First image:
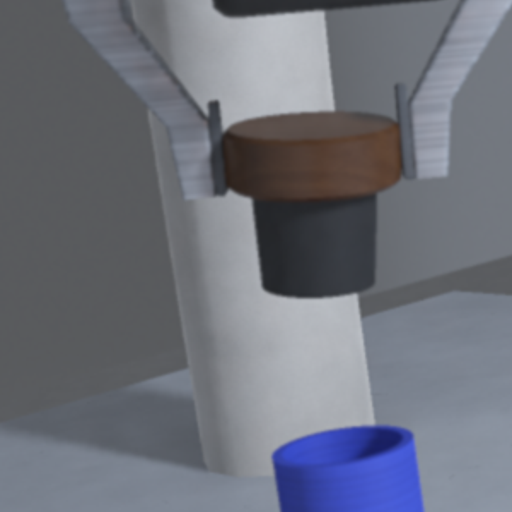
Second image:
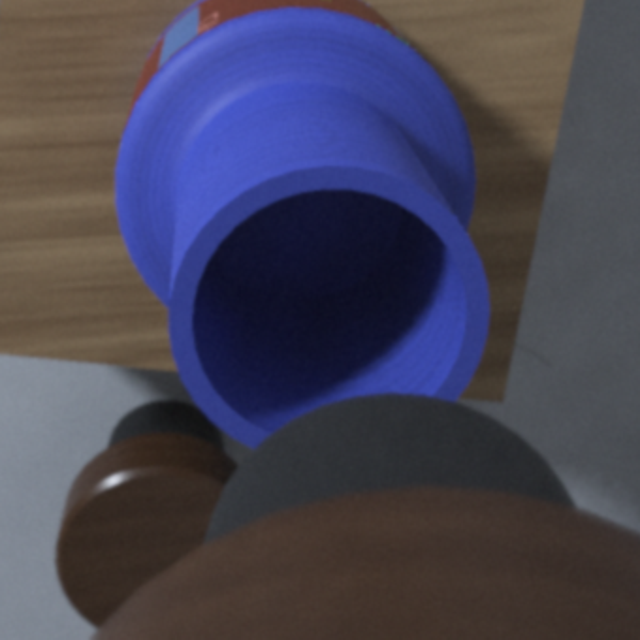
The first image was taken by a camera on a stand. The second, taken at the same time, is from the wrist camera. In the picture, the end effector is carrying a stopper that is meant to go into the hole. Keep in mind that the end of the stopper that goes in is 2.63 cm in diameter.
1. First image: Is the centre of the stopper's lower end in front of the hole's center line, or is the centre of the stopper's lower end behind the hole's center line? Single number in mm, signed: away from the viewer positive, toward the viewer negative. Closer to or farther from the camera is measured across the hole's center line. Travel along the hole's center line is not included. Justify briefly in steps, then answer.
The first image: leading end at (318, 283), hole at (342, 445)
The second image: leading end at (394, 574), hole at (330, 319)
Let g be the gap along the axis, d the offset away from the first image's camera, and s the offset to the right in the first image
s ≈ 0.0 mm
In the first image it looks 34.5 mm out along the axis: 0.97 g + 0.25 d = 34.5
In the second image it looks 16.2 mm out along the axis: 0.45 g + 0.87 d - 0.2 s = 16.2
Solving: g = 35.5 mm, d = 0.3 mm
=> 0.3
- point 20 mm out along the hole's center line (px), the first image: (329, 355)
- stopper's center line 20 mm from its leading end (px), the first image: (314, 190)
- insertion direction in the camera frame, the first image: [0.14, 0.97, 0.19]
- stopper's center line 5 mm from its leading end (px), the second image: (401, 626)
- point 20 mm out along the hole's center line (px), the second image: (359, 435)
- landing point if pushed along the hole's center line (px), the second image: (330, 320)
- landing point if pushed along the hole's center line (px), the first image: (342, 445)

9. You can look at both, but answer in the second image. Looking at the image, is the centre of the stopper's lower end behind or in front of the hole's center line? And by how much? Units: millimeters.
0.1 mm behind
